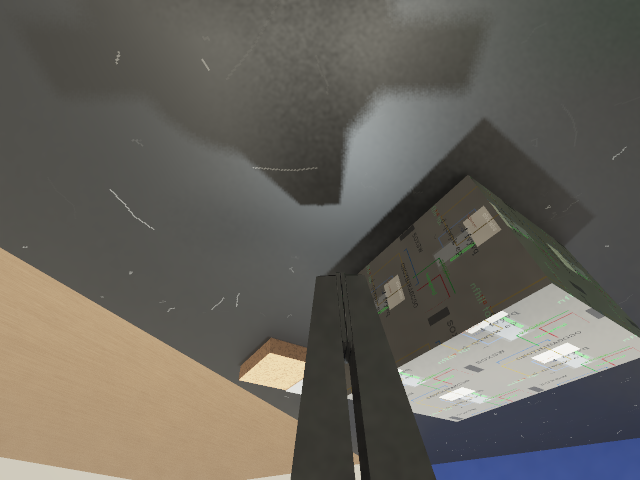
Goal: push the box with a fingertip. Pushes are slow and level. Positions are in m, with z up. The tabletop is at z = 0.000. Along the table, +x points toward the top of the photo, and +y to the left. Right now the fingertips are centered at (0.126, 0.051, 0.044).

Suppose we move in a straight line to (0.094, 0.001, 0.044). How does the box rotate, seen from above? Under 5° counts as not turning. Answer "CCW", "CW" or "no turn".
no turn

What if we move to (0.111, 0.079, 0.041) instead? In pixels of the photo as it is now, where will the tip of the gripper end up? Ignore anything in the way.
(272, 304)

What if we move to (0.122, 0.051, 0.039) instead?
(337, 283)

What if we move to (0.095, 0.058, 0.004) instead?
(317, 265)

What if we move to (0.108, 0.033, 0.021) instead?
(370, 271)

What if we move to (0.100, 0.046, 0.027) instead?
(343, 292)

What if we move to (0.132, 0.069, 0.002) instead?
(294, 209)
